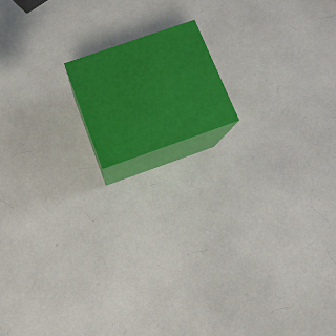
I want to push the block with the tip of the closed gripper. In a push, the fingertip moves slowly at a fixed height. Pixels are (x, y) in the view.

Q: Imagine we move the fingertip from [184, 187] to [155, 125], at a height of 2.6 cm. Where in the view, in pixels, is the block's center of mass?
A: [146, 109]

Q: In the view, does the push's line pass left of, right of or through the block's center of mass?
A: Through it

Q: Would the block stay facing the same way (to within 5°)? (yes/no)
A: yes
